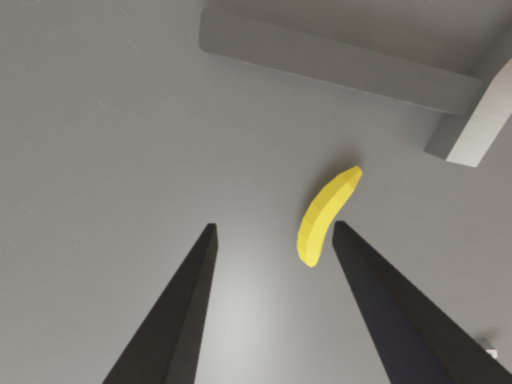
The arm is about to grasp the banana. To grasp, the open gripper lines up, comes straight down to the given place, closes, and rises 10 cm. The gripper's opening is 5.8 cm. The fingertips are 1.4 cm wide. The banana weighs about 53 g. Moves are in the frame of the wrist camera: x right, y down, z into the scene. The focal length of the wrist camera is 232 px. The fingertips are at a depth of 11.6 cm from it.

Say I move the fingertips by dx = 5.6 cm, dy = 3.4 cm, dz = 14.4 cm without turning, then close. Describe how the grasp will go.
It's held firmly, and lifts cleanly.

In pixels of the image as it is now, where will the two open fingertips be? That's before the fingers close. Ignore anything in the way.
(288, 241) and (339, 240)

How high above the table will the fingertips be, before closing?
1.0 cm

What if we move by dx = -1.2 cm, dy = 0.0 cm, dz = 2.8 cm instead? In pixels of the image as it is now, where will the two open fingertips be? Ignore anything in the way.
(206, 225) and (299, 224)

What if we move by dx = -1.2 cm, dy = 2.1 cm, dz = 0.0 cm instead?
(193, 275) and (309, 272)

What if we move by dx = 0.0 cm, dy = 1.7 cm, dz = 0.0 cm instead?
(217, 268) and (333, 266)

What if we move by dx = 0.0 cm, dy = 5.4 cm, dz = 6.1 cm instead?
(230, 289) and (306, 288)

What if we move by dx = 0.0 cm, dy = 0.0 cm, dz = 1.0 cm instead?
(220, 230) and (326, 228)

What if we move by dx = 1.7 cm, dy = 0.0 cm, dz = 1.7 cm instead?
(251, 228) and (352, 226)

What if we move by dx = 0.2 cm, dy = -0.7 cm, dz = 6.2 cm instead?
(233, 210) and (309, 208)
